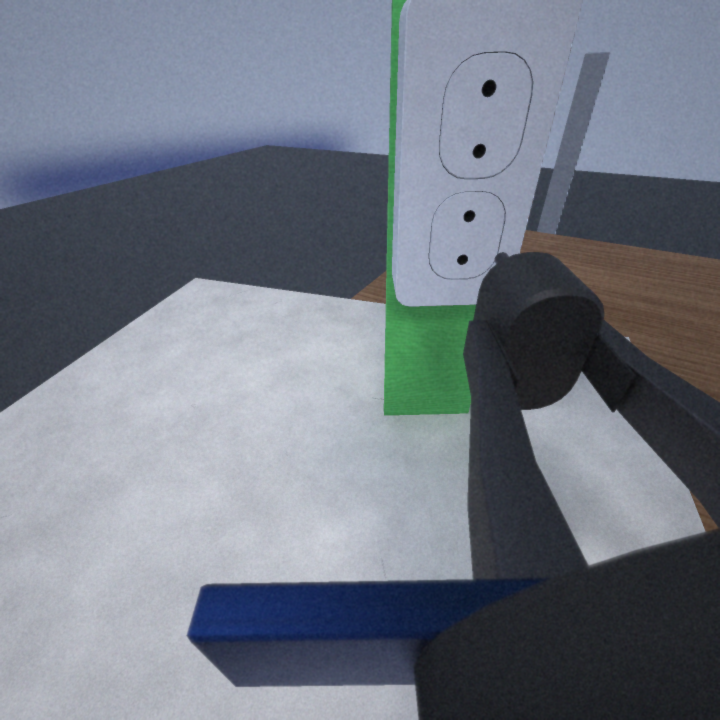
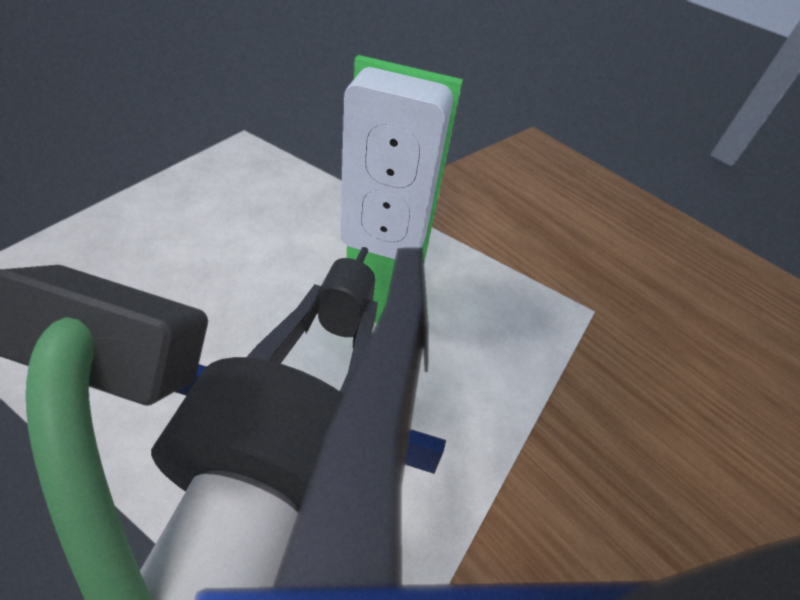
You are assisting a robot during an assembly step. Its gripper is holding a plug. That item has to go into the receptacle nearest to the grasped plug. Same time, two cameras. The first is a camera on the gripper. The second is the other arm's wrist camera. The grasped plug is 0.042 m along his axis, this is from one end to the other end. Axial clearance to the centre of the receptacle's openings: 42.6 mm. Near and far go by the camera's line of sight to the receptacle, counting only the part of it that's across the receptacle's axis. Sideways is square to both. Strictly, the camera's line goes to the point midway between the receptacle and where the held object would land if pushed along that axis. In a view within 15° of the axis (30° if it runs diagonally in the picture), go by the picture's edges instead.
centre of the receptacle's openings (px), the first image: (465, 238)
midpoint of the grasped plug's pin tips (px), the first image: (494, 284)
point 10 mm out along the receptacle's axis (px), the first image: (471, 247)
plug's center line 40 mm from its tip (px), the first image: (540, 355)
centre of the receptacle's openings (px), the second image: (385, 217)
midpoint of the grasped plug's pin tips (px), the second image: (364, 261)
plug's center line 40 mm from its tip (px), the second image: (340, 311)
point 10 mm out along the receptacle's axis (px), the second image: (380, 227)
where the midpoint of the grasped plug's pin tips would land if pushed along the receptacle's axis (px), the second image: (385, 217)
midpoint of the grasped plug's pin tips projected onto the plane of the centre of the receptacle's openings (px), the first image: (466, 238)
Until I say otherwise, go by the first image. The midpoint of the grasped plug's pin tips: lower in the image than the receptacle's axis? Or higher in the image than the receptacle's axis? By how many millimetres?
0 mm
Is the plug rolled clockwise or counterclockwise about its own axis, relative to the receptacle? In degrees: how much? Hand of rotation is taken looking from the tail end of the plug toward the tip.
0.0°
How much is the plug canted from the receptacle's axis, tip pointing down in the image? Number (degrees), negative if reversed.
+0.1
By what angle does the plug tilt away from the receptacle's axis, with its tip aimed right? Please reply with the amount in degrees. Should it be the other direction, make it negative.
-0.1
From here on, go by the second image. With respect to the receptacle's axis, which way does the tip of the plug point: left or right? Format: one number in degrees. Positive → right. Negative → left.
-0.1
